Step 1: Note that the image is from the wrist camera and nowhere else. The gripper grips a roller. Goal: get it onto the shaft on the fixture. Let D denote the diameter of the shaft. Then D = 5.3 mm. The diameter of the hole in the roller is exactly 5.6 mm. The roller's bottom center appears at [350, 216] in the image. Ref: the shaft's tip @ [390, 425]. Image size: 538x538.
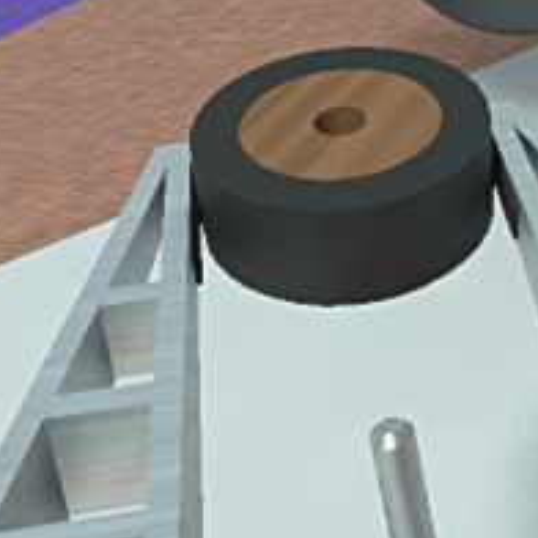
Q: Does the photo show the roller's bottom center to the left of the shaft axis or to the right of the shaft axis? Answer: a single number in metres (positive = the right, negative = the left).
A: 0.0002

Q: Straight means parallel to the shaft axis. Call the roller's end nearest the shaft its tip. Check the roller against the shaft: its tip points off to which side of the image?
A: Left

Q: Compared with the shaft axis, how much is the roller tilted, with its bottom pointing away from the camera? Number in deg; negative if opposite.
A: 10

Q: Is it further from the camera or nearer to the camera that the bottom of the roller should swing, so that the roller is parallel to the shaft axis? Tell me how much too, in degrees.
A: nearer, 10 degrees

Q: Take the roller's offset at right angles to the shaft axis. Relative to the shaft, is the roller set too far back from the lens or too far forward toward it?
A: Too far back from the lens, 1.1 mm.

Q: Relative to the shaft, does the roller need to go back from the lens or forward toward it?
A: Forward toward the lens, 1.1 mm.

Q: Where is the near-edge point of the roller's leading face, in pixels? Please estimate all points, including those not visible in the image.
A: [367, 309]

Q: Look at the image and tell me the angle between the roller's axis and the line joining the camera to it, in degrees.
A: 54 degrees

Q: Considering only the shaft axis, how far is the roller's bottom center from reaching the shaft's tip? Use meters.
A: 0.0260 m

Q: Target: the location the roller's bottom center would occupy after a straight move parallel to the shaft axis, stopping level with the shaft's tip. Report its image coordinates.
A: [391, 418]
